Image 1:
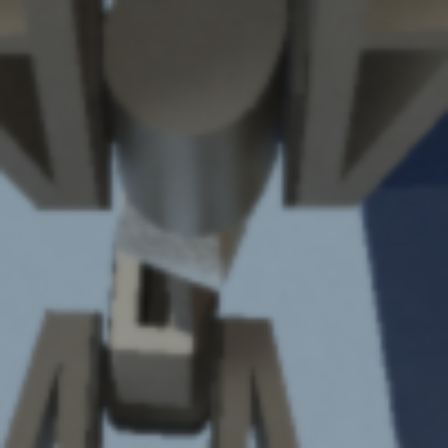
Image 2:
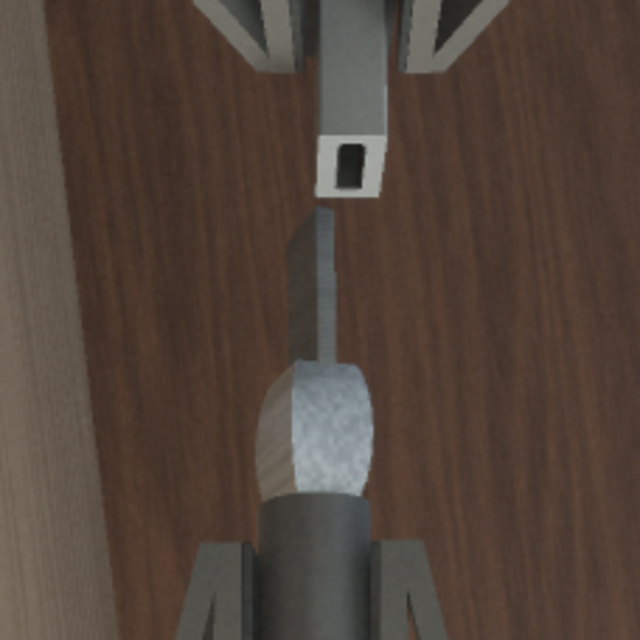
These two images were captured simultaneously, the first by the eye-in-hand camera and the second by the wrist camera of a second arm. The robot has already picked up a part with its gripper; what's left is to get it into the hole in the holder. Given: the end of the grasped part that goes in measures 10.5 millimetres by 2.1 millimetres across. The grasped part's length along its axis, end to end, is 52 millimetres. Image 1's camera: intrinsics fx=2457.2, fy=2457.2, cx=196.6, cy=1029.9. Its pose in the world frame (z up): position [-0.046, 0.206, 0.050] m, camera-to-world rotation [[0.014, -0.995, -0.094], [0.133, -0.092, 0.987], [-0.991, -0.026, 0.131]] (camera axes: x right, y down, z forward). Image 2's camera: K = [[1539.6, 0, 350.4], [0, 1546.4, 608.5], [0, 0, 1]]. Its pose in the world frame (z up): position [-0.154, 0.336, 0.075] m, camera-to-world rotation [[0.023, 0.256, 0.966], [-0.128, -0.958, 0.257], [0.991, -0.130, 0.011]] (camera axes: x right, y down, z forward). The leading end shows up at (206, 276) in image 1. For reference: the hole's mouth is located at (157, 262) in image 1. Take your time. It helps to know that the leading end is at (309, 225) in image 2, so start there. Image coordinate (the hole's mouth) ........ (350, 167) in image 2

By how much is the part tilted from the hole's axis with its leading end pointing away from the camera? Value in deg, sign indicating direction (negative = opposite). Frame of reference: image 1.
+0.6

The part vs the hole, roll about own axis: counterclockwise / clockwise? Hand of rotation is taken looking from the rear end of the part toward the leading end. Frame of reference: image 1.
clockwise

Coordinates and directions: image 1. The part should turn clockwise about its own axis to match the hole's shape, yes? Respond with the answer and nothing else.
no

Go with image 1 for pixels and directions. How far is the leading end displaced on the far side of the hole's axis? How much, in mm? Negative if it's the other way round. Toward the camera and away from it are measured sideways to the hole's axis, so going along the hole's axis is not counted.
-4.0

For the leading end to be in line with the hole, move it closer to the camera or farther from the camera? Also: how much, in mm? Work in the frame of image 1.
farther, 4.0 mm

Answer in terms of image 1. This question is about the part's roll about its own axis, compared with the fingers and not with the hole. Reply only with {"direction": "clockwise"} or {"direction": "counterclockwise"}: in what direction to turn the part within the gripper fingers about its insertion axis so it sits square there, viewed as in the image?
{"direction": "counterclockwise"}

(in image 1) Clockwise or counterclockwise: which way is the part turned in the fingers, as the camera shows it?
clockwise
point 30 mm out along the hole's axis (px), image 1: (148, 138)
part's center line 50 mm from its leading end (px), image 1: (194, 45)
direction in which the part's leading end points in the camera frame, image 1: [0.02, 0.00, 1.00]
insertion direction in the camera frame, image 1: [0.01, 0.01, 1.00]
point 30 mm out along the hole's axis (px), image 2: (351, 427)
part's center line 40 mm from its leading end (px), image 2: (314, 587)
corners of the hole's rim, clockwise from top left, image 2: (339, 144), (364, 145), (359, 189), (336, 188)
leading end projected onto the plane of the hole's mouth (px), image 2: (309, 153)
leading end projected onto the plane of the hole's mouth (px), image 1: (206, 305)
